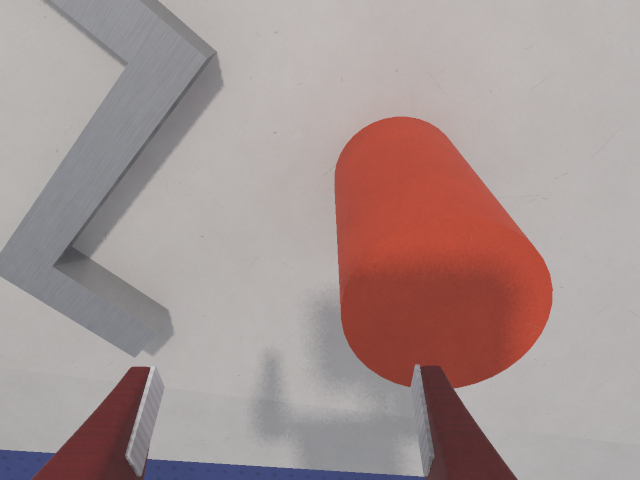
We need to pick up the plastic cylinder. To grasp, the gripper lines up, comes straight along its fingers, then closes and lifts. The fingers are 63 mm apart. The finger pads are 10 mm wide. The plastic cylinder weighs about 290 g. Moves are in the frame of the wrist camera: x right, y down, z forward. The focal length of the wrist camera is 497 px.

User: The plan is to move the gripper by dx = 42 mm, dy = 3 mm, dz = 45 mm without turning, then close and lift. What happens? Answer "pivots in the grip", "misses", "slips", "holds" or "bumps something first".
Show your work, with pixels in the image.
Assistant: Open fingertips: (327, 348) and (512, 348)
Their height above the table: 96 mm
Way in: clear.
The fingers overlap it by 15 mm from their tips.
They meet a corner or a slope.
That's too steep for friction to hold.
Answer: slips

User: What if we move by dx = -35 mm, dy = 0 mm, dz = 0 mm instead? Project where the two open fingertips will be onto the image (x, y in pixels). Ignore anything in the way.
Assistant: (20, 376) and (271, 375)

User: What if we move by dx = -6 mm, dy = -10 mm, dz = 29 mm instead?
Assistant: (172, 318) and (376, 317)

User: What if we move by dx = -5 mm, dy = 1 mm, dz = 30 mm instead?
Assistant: (175, 353) and (378, 352)

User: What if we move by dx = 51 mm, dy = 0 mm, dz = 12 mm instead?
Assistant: (361, 364) and (593, 363)

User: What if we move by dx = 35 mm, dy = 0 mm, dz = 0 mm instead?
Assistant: (298, 376) and (551, 375)

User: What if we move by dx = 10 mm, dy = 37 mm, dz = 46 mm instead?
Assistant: (234, 445) and (417, 445)

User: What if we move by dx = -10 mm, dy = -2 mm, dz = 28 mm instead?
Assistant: (158, 345) and (364, 344)
